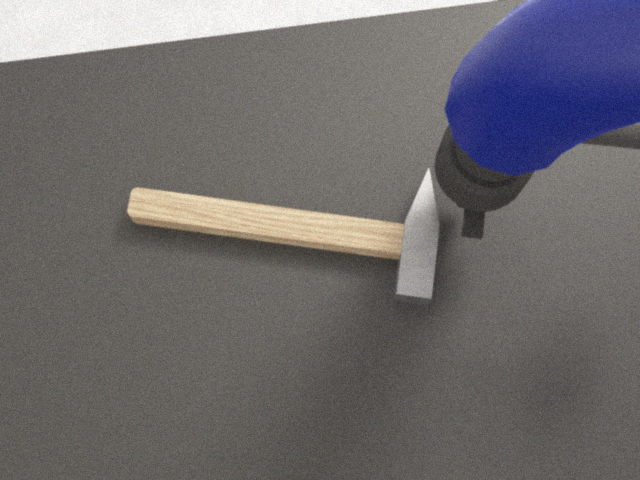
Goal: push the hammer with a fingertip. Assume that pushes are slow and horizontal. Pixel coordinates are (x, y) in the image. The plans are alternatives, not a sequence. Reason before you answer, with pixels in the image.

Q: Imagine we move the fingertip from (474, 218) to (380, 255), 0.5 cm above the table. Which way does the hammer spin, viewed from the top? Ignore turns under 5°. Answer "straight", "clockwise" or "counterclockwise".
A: Center of mass: (399, 244)
Looking along the push, its line passes 0.1 cm left of the center of mass.
That leaves almost no lever to turn it.
Answer: straight

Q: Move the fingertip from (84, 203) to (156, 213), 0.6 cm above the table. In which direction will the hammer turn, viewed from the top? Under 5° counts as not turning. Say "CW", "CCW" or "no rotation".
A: Center of mass: (399, 244)
The line of the push goes through the center of mass.
That leaves almost no lever to turn it.
Answer: no rotation

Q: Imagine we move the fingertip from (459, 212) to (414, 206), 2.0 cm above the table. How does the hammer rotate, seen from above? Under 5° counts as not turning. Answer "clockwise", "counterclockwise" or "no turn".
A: Center of mass: (399, 244)
Looking along the push, its line passes 2.8 cm right of the center of mass.
Pushing on the right turns it counterclockwise.
Answer: counterclockwise

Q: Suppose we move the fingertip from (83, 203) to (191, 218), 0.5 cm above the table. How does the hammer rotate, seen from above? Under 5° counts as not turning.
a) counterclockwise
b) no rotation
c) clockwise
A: Center of mass: (399, 244)
The line of the push goes through the center of mass.
That leaves almost no lever to turn it.
Answer: b

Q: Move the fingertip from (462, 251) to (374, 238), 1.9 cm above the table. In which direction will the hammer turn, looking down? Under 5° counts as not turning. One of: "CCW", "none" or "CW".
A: Center of mass: (399, 244)
The line of the push goes through the center of mass.
That leaves almost no lever to turn it.
Answer: none

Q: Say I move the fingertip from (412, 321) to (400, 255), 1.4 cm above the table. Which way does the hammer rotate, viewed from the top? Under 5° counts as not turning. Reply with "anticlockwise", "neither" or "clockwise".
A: Center of mass: (399, 244)
Looking along the push, its line passes 0.1 cm left of the center of mass.
That leaves almost no lever to turn it.
Answer: neither
